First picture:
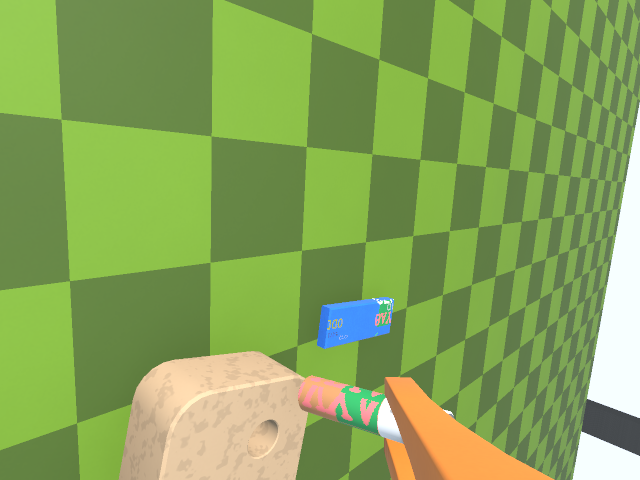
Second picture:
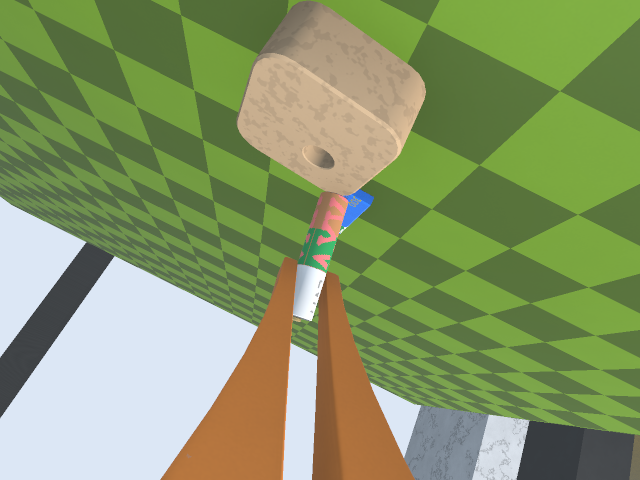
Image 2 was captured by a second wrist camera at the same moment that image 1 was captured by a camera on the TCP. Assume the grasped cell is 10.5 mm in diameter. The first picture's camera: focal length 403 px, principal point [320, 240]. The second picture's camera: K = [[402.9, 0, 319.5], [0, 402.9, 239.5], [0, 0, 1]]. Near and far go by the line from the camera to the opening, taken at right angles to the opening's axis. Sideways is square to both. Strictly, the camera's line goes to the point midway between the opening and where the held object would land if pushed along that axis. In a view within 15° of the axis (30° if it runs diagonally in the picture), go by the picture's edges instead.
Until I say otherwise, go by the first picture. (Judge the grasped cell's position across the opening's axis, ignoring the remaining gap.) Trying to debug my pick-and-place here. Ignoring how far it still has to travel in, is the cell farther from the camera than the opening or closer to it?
Farther
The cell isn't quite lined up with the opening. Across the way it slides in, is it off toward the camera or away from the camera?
away
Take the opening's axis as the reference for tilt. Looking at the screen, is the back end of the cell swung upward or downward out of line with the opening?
upward
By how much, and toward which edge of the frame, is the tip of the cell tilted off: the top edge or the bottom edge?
12° toward the bottom edge
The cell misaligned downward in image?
No
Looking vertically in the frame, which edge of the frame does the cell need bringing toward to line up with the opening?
The bottom edge
